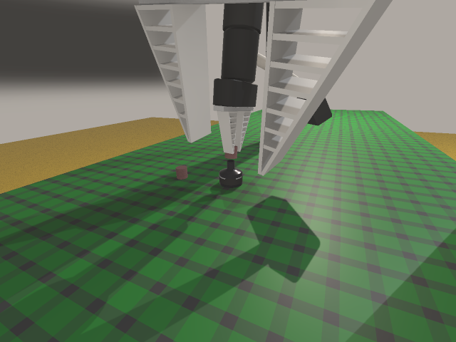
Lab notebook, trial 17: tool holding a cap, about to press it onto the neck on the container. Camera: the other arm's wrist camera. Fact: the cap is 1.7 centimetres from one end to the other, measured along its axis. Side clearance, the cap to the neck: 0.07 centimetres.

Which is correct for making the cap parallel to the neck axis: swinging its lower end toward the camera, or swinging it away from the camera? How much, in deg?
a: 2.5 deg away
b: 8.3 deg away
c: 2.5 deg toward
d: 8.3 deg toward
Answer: b
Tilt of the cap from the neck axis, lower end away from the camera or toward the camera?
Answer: toward
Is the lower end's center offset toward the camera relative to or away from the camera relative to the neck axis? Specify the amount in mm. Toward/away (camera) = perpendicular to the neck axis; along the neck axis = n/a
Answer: Can't tell exactly from this view: probably between 5.0 mm toward and 14.0 mm away. A closer look or another angle would help.
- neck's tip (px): (230, 160)
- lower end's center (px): (230, 157)
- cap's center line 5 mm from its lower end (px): (230, 154)
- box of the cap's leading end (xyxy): [224, 156, 236, 159]
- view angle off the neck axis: 71.7 deg
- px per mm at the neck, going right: 0.7
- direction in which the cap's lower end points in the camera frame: [-0.06, 0.97, 0.22]
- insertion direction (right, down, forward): [0.02, 0.93, 0.36]
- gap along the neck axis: 4.2 mm
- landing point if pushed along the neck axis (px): (230, 160)
